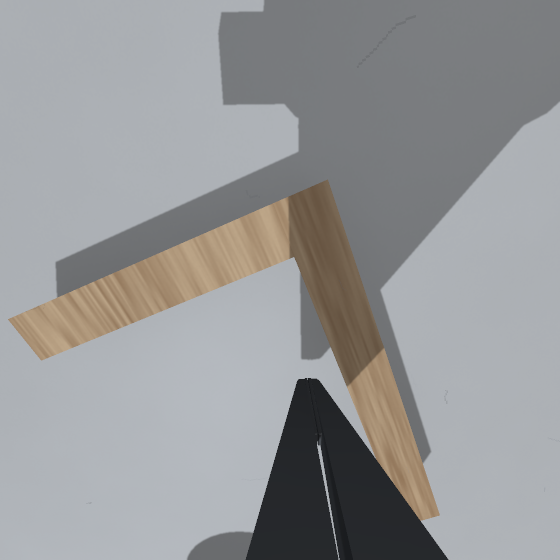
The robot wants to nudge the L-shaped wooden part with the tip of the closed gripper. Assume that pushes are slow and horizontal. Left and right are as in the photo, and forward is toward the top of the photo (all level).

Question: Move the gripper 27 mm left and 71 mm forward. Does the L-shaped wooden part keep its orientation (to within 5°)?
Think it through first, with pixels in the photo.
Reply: The push goes from [307, 382] to [218, 169].
In the photo, it goes mostly up.
The center of mass is at [293, 342].
The push's line passes through the center of mass.
Pushing up, through the center of mass, slides it with almost no turn.
Answer: Yes
